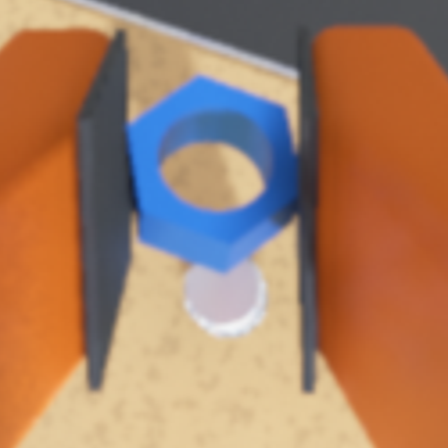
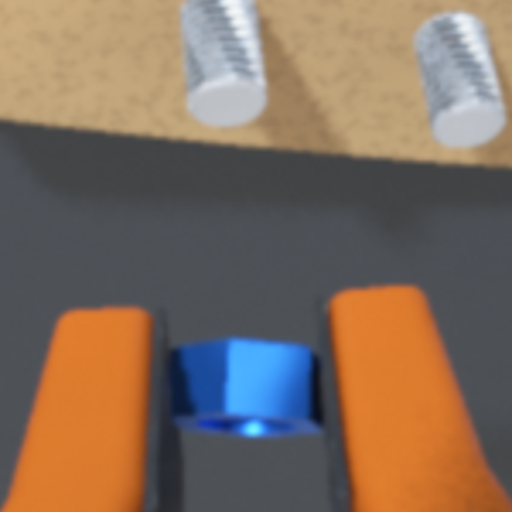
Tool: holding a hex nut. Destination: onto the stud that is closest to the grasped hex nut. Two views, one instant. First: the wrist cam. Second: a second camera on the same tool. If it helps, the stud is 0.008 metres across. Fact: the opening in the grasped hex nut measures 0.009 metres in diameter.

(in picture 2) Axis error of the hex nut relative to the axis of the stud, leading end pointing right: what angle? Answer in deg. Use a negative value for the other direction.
8

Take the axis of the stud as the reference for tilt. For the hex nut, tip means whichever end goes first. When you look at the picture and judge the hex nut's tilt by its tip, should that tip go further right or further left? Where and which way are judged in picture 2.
The tip should go further left.

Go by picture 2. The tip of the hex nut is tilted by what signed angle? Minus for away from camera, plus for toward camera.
+15°

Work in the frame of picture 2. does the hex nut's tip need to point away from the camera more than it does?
yes

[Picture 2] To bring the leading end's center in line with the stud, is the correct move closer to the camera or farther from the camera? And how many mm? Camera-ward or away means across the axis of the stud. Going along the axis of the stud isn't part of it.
closer, 6 mm

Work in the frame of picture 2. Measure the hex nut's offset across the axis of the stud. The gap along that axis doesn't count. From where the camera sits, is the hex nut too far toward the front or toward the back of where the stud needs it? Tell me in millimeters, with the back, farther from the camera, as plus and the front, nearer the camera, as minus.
+6 mm

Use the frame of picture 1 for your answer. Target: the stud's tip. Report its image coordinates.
(223, 288)

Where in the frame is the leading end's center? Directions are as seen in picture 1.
(208, 192)

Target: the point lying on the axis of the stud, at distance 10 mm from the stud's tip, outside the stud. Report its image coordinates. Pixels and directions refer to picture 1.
(216, 278)

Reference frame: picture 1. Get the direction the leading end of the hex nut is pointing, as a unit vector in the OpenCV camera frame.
[-0.11, 0.41, 0.91]

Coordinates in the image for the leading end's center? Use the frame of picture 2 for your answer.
(249, 353)

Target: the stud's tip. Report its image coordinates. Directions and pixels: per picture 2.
(227, 105)

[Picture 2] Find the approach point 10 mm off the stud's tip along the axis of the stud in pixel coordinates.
(235, 190)

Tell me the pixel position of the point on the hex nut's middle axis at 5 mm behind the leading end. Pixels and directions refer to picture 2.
(246, 406)

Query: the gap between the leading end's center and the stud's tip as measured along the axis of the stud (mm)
24 mm

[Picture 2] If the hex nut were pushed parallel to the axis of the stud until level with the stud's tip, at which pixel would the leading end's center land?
(229, 137)

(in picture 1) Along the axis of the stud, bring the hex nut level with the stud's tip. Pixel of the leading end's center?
(225, 231)
